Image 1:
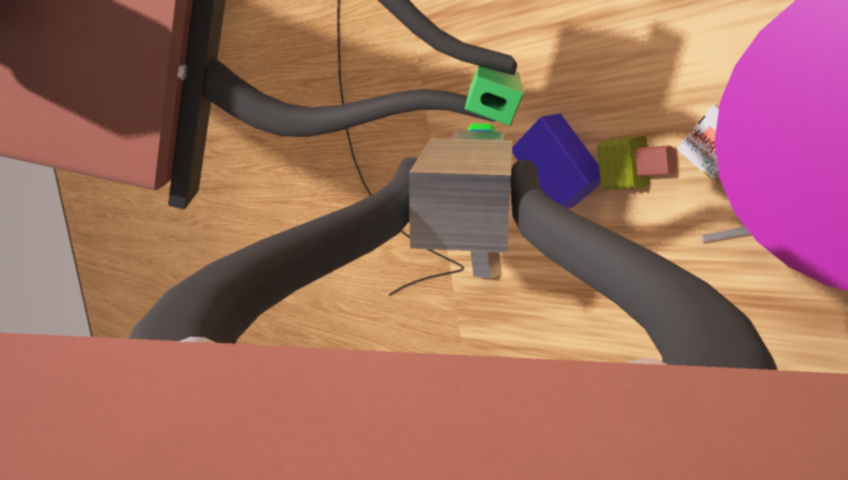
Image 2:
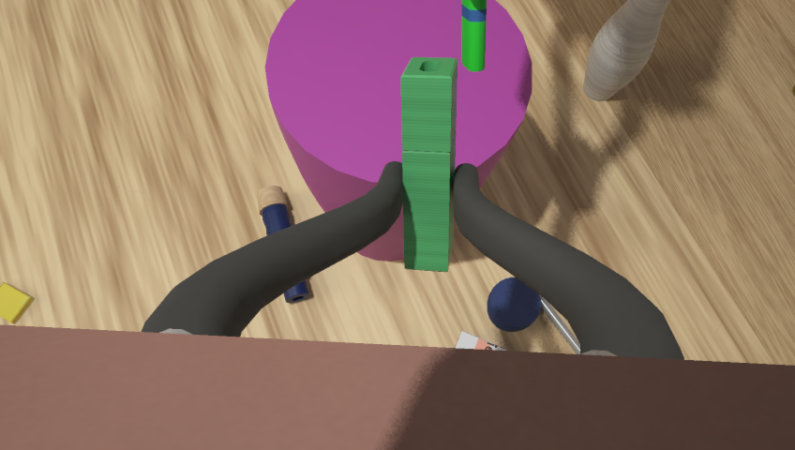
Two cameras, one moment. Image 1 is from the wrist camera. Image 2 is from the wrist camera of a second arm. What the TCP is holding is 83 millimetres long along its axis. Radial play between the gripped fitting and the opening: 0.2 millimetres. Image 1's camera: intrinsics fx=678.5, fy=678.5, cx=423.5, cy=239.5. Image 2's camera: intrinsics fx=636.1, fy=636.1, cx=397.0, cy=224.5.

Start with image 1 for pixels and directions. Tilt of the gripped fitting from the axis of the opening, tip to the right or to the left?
Right

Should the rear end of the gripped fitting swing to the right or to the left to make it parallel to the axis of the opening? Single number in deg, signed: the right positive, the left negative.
2

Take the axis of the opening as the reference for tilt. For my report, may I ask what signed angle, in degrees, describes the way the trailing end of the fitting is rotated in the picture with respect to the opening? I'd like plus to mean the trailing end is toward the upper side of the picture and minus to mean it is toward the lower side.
+2°

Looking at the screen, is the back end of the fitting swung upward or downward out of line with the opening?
upward

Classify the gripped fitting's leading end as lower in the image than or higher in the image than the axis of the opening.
Lower

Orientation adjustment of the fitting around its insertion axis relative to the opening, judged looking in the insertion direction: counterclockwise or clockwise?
clockwise
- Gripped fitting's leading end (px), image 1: (481, 129)
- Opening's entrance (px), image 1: (493, 101)
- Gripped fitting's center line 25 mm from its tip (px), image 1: (477, 146)
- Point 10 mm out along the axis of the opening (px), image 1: (493, 108)
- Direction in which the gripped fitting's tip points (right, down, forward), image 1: [0.13, -0.34, 0.93]
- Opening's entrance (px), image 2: (430, 65)
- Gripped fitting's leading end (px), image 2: (473, 66)
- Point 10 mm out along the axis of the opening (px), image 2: (430, 15)
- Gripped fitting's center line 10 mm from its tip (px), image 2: (473, 15)
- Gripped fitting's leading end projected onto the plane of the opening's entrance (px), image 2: (473, 67)
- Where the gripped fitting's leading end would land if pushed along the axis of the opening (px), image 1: (481, 129)
